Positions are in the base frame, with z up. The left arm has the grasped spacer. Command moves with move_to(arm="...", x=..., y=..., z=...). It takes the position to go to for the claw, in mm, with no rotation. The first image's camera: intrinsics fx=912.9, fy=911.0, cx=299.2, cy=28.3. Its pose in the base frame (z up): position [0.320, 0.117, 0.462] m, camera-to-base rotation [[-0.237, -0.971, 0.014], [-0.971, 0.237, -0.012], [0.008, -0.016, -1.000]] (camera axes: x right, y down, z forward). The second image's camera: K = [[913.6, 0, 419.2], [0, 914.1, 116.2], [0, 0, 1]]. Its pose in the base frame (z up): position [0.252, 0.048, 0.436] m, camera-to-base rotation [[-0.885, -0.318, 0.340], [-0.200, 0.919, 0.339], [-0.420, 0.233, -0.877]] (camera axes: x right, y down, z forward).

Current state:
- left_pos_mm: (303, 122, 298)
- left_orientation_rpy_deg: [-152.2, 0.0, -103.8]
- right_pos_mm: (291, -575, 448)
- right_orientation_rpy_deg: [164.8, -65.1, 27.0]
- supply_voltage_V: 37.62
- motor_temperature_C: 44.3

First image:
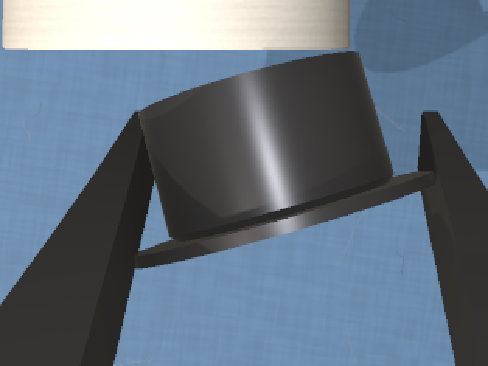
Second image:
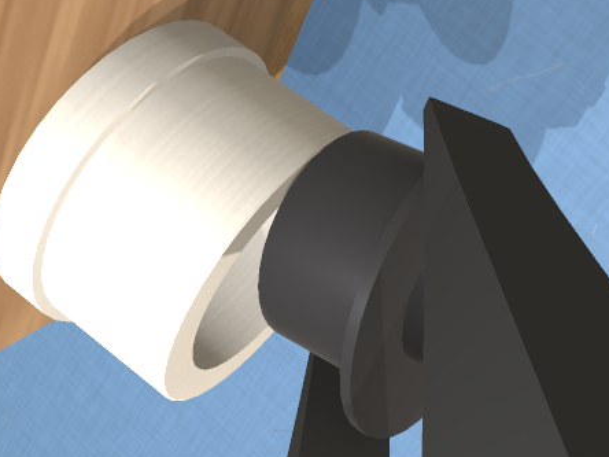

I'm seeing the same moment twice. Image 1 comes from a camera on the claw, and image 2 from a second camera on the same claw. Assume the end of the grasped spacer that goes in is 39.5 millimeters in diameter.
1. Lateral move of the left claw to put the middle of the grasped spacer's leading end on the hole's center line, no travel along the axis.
move_to(arm="left", x=306, y=134, z=300)
